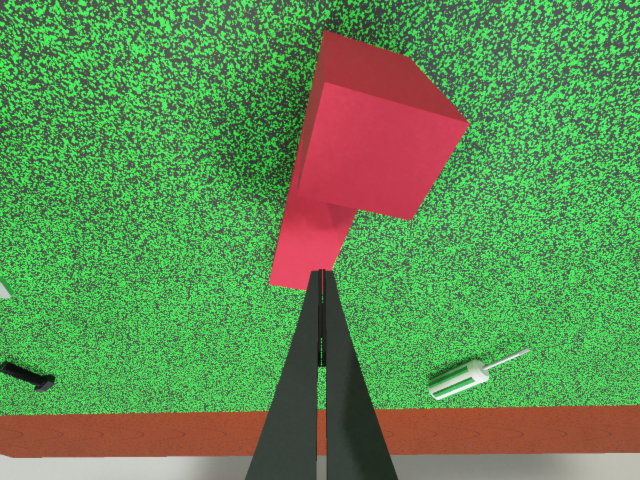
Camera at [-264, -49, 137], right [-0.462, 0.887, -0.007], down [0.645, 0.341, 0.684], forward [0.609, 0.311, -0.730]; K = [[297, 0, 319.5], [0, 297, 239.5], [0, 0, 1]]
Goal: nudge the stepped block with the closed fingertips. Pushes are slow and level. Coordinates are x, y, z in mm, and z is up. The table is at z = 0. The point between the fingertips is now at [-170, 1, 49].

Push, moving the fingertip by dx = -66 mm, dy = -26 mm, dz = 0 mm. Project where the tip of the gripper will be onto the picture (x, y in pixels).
[346, 125]

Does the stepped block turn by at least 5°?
No

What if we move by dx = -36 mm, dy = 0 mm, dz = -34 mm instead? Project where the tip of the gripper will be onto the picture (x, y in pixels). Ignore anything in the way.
[357, 178]

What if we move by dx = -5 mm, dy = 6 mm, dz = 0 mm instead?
[338, 275]
